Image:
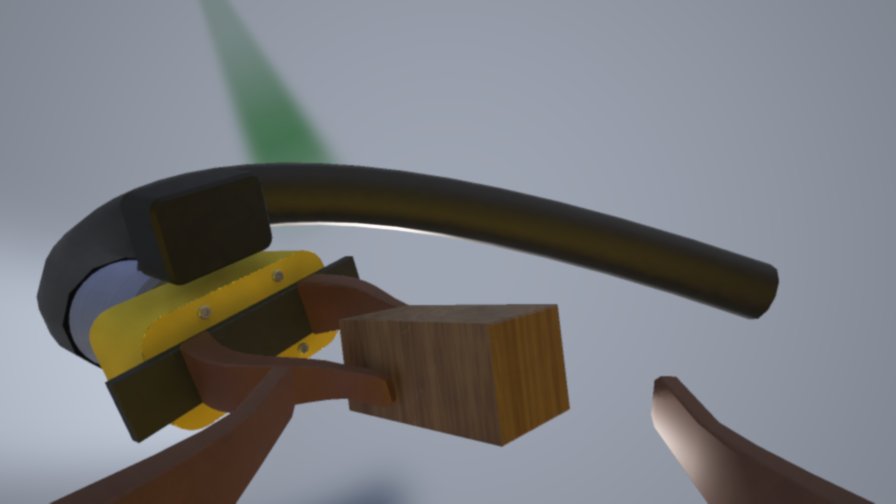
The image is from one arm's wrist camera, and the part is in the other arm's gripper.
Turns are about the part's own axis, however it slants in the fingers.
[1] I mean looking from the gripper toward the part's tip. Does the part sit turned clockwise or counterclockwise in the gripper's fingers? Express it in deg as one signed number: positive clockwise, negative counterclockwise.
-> -17.1
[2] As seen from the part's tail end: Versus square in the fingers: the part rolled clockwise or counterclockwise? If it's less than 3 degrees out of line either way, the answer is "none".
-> counterclockwise
